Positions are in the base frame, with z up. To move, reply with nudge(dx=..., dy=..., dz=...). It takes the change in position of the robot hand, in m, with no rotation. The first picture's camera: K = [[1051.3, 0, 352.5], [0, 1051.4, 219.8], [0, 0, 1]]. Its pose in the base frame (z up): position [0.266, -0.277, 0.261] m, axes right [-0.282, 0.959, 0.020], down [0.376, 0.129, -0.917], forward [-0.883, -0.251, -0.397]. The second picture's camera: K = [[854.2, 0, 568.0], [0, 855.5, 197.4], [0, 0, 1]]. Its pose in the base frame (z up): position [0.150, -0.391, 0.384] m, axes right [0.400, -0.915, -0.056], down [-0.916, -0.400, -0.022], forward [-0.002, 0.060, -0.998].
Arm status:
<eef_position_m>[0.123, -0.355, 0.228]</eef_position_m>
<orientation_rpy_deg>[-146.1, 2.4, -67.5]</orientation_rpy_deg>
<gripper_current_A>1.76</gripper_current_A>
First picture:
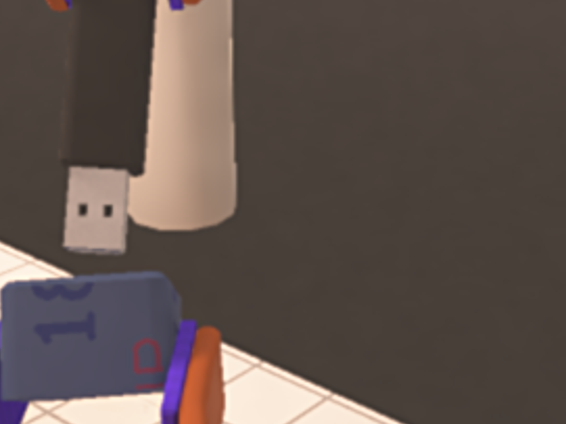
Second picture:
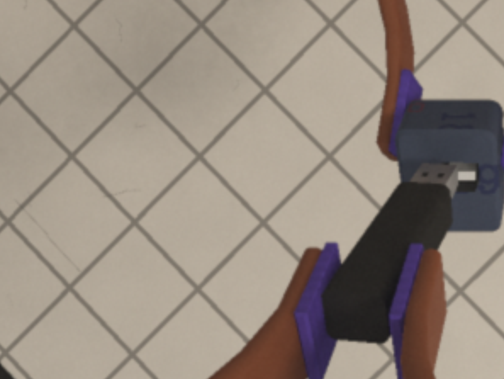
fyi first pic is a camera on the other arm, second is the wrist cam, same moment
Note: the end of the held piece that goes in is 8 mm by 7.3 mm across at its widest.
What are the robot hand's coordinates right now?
[0.123, -0.355, 0.228]

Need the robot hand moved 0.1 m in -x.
nudge(dx=-0.100, dy=0.000, dz=0.000)
